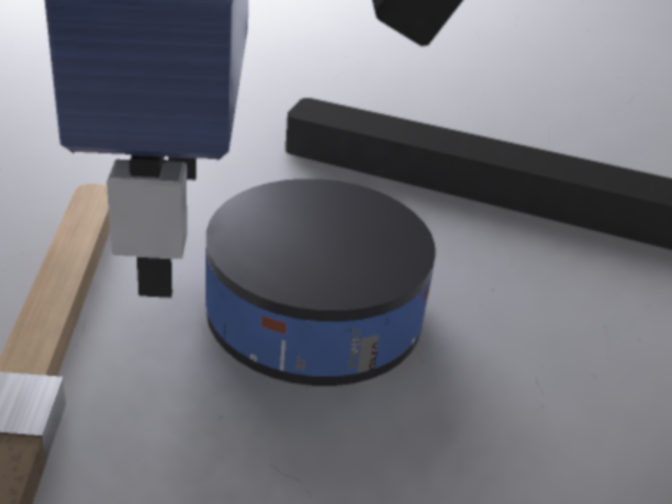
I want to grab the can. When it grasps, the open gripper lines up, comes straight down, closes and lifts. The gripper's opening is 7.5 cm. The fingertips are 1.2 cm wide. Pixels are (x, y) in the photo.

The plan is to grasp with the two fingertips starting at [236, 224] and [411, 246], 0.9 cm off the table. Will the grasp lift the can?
No
